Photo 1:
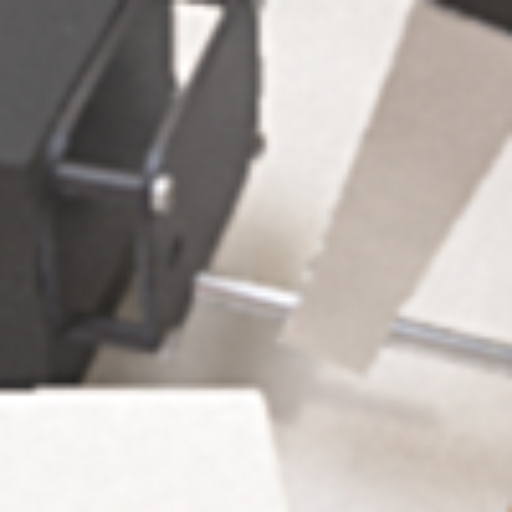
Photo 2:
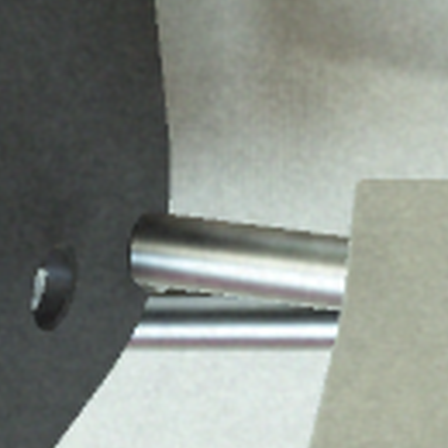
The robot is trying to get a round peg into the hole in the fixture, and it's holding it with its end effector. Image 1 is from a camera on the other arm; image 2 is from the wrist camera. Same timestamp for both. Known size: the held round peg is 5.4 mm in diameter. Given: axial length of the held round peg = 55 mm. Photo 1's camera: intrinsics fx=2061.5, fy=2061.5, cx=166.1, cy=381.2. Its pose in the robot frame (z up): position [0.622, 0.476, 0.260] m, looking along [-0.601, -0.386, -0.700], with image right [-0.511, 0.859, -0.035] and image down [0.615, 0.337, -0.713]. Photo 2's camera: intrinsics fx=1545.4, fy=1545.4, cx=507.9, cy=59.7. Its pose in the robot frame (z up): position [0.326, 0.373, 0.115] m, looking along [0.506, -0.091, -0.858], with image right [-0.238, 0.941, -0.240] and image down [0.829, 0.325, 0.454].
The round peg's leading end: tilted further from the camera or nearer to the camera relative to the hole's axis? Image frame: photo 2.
Nearer
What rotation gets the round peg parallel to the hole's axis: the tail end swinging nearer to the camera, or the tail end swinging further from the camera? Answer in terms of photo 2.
Nearer
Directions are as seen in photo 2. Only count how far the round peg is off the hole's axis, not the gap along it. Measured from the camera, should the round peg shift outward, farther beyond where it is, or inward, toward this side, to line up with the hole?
Inward
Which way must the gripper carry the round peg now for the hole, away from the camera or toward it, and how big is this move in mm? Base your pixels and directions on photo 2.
Toward the camera, 5 mm.
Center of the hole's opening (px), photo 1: (175, 252)
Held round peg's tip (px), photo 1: (196, 284)
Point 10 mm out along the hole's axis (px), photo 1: (233, 263)
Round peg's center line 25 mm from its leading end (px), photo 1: (341, 319)
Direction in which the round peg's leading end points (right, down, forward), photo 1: [-0.95, -0.24, 0.20]
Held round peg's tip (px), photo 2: (139, 246)
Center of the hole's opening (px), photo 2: (55, 287)
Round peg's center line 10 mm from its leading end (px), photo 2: (269, 263)
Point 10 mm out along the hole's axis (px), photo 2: (186, 309)
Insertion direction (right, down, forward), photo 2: [-0.97, -0.12, 0.21]
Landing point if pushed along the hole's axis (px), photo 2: (96, 239)
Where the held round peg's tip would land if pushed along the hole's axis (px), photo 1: (176, 280)
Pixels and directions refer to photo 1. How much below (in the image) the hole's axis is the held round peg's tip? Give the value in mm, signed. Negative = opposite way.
+5
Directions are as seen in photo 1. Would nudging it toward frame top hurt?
No
